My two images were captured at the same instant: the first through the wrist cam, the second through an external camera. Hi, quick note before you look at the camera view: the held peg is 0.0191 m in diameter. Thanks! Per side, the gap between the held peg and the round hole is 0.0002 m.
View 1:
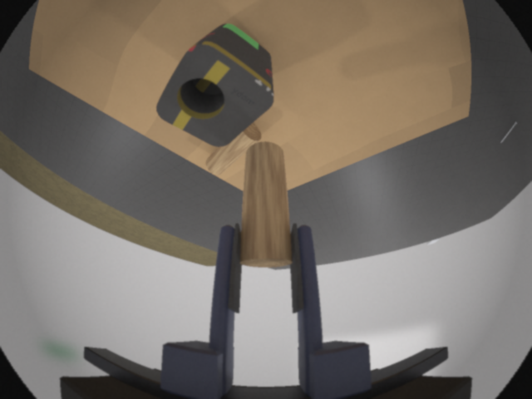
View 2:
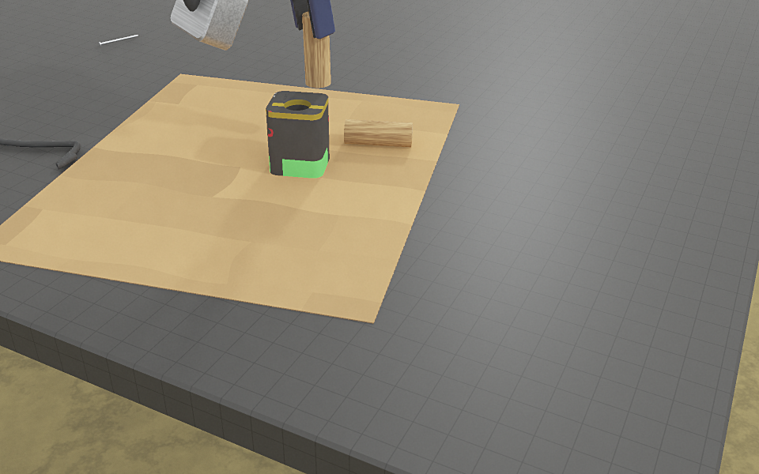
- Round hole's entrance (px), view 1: (200, 100)
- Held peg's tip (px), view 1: (264, 155)
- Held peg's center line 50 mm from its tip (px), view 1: (266, 257)
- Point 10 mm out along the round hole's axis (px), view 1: (193, 114)
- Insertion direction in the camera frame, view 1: [0.00, -0.87, 0.49]
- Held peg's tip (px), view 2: (318, 83)
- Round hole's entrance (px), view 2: (297, 104)
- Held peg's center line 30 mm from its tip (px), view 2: (316, 44)
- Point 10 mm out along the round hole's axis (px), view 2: (296, 91)
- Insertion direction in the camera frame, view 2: [-0.01, 0.84, 0.54]
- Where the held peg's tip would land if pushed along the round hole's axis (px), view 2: (318, 83)
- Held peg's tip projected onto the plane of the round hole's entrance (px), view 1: (264, 154)

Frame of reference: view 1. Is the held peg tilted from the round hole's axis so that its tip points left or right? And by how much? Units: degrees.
Left, 0.6 degrees

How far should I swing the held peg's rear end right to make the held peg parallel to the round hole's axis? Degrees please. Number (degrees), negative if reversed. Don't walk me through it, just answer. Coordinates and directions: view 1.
-0.6

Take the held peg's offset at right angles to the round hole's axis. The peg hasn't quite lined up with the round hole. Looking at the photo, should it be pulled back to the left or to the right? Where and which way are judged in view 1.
It should be pulled back to the left.

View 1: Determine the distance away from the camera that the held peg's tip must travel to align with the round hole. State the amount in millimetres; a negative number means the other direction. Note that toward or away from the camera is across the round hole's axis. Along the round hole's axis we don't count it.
-27

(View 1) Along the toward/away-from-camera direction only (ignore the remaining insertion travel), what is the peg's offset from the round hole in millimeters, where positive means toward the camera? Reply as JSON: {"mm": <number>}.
{"mm": -27}

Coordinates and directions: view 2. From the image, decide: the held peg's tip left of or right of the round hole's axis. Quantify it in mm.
Right, 16 mm

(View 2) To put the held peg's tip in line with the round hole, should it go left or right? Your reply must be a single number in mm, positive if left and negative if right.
16

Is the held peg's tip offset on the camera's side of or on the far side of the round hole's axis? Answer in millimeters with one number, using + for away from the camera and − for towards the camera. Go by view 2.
39

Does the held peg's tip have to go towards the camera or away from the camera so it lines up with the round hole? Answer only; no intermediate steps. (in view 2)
Towards
